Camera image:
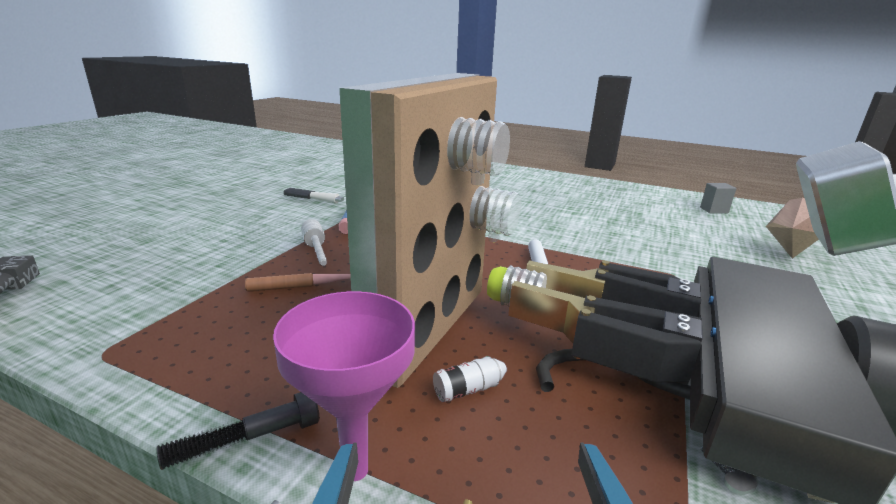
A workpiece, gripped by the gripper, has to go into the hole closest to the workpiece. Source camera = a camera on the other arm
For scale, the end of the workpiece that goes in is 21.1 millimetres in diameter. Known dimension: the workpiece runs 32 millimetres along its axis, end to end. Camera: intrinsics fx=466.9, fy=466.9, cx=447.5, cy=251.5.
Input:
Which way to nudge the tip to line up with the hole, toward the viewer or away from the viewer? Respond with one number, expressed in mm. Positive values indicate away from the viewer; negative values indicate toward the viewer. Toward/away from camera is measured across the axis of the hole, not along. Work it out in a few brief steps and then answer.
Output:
Tip at [491, 281], hole at [473, 272]
Gap along the axis ≈ 10.2 mm
Pushed straight in, it lands at [476, 278]
Its miss has a component of 3.8 px away from the viewer
Scale that way ≈ 0.51 px/mm
Offset = 3.8 / 0.51 = 7.5 mm
Answer: -7.5
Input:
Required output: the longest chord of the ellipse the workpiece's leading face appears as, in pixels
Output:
28 px
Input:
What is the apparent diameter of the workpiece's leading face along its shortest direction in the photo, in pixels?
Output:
7 px
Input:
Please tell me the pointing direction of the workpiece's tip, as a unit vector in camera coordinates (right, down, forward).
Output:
[-0.92, -0.20, 0.34]
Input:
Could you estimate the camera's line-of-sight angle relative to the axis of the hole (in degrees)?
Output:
72°
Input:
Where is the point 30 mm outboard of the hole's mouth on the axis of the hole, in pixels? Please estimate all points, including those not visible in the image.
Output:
[520, 284]
